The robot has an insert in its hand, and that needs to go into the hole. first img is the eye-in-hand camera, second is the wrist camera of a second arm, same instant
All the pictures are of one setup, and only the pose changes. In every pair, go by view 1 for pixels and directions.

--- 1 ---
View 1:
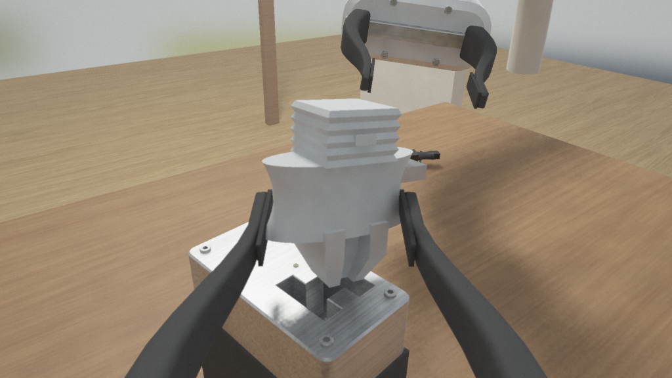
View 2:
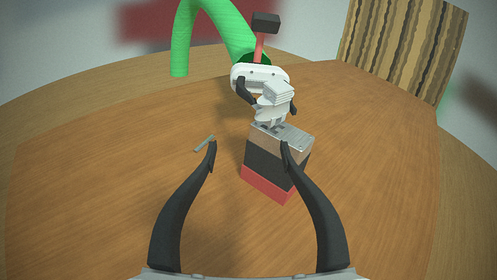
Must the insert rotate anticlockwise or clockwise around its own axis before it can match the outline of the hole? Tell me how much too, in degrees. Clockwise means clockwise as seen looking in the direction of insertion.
16° anticlockwise
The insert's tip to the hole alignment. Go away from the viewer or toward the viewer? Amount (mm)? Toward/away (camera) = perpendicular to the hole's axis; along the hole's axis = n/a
0 mm
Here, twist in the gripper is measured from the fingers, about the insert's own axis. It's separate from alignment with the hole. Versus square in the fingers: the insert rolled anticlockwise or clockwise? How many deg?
30° anticlockwise
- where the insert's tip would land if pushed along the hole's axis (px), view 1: [336, 285]

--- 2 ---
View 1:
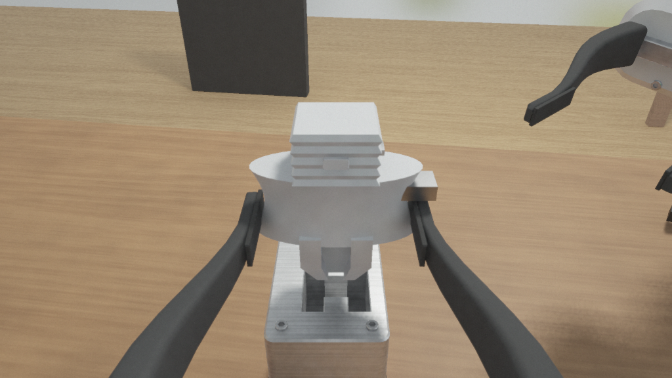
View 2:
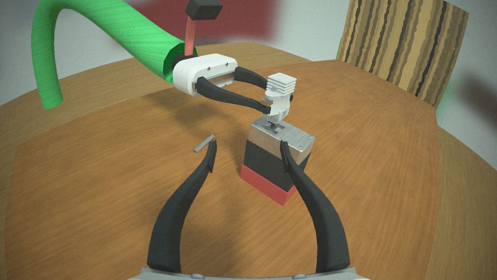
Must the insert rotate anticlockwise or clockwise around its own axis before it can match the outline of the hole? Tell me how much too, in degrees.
0°
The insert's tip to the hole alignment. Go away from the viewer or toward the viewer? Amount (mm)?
0 mm
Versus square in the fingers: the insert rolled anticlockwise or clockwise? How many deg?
0°
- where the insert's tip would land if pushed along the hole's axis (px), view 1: [336, 286]

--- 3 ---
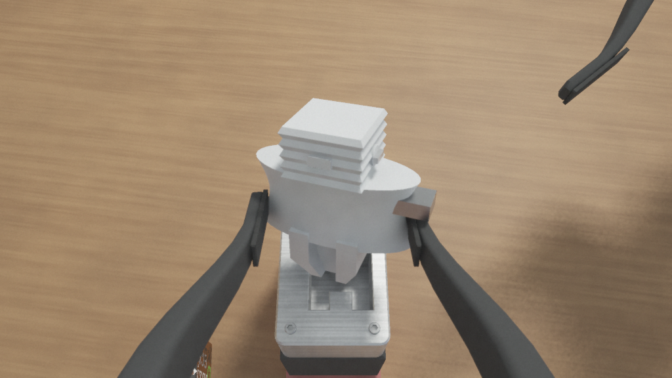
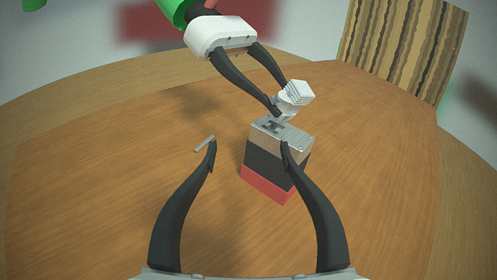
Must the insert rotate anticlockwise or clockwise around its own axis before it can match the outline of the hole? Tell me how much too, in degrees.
21° anticlockwise
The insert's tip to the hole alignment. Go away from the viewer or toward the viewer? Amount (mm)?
0 mm
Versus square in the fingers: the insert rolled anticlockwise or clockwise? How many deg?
21° clockwise
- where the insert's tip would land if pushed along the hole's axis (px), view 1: [335, 278]

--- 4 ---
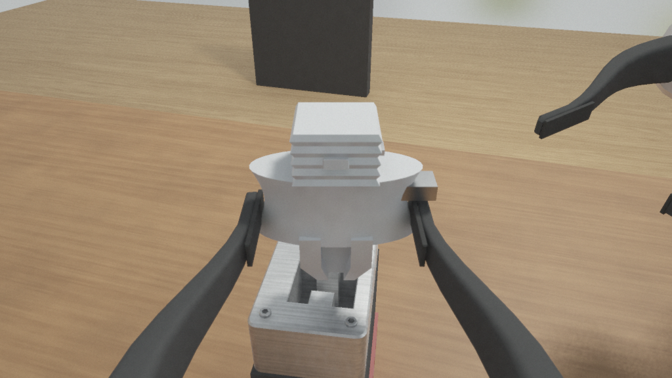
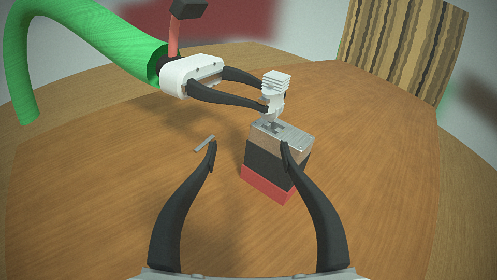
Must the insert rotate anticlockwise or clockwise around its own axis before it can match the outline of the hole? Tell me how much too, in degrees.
8° clockwise
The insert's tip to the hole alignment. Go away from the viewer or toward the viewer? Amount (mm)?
5 mm away
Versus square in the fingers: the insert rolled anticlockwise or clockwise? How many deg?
0°
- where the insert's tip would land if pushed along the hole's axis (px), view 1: [336, 291]
